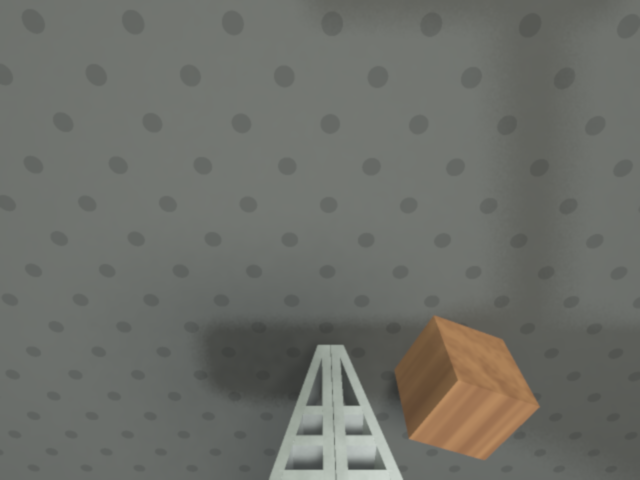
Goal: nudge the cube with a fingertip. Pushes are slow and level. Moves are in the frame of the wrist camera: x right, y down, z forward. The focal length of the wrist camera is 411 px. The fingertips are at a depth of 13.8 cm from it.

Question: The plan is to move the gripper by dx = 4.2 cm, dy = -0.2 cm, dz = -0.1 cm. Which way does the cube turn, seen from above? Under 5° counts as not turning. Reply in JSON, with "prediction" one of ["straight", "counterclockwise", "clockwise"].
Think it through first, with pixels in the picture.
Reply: The push goes from [330, 357] to [455, 353].
In the picture, it goes mostly right.
The center of mass is at [458, 386]. Projected to the push's height, it's at [453, 372].
The push's line passes above the center of mass.
Pushing right, above the center of mass, turns it clockwise.
Answer: {"prediction": "clockwise"}
